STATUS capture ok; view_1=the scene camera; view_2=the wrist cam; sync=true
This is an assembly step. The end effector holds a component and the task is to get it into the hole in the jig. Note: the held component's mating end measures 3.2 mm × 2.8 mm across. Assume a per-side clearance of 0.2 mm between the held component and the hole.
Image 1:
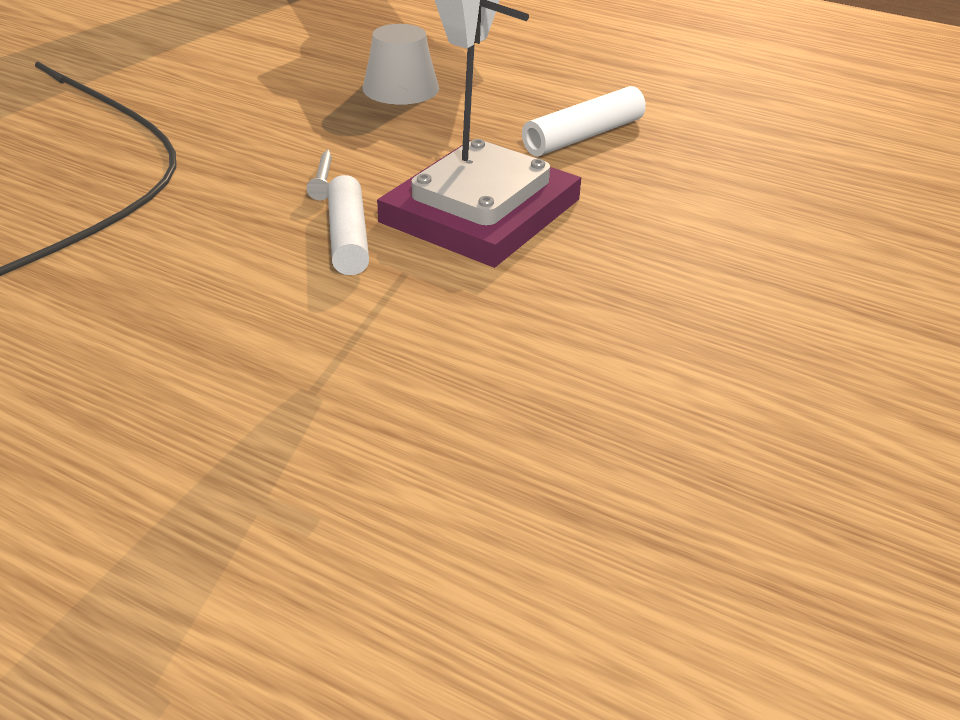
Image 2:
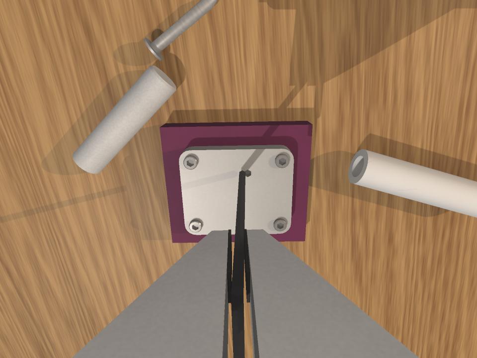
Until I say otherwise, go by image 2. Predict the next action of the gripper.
Swing the component's back end 3° toward the viewer, pivoting on its tip. Shift the component 2.4 mm to the right and 0.7 mm away from the viewer. Then slide it straight in.
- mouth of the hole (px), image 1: (469, 161)
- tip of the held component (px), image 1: (464, 159)
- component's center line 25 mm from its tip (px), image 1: (467, 109)
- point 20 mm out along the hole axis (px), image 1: (469, 120)
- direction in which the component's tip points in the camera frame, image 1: [-0.06, 0.75, 0.66]
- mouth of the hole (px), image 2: (247, 173)
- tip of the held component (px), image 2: (242, 173)
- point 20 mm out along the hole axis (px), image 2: (248, 189)
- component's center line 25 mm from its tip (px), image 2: (241, 198)
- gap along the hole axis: 1.9 mm
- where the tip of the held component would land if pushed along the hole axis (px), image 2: (242, 172)
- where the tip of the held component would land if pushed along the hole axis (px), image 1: (464, 163)
